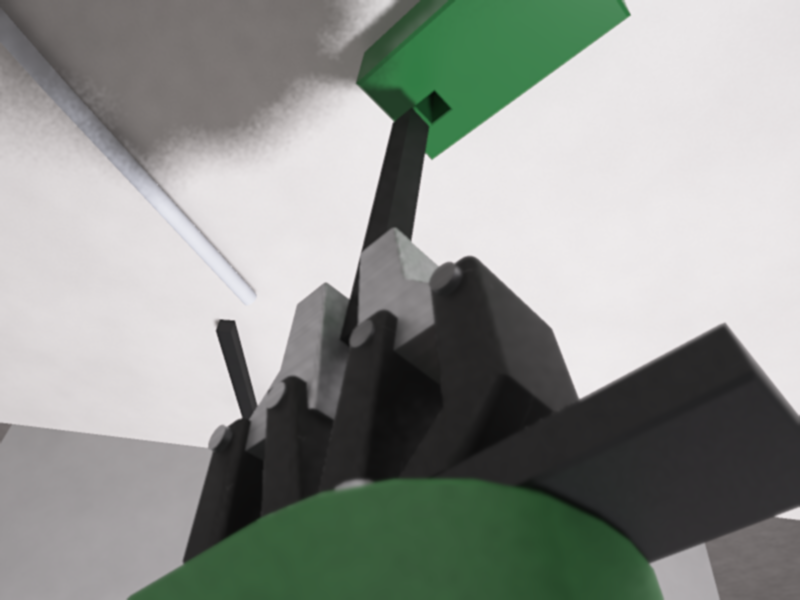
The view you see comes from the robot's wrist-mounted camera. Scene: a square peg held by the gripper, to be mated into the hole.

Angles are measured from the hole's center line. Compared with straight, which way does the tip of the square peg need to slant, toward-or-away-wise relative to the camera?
Toward the camera
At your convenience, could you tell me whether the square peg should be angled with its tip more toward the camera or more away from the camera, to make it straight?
Toward
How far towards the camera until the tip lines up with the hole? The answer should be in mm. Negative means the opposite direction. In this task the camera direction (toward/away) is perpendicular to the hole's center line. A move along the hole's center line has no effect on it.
-0.6
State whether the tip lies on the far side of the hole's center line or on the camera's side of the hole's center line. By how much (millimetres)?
0.6 mm to the camera's side
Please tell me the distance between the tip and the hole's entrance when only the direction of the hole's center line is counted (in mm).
10.9
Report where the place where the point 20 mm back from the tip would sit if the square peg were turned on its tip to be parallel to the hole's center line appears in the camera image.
(405, 167)
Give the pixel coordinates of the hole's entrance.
(432, 108)
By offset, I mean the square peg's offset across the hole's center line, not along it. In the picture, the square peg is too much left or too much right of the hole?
Too much left
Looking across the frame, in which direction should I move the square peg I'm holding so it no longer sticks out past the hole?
To the right.
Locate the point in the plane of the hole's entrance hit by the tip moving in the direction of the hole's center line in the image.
(413, 104)
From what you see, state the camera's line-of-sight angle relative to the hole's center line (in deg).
29
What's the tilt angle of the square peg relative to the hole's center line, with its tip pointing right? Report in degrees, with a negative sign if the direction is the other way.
2
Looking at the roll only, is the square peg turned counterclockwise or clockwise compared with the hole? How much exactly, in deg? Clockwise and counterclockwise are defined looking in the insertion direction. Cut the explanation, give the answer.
0°
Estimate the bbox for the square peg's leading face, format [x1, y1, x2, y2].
[392, 107, 429, 141]
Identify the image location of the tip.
(410, 124)
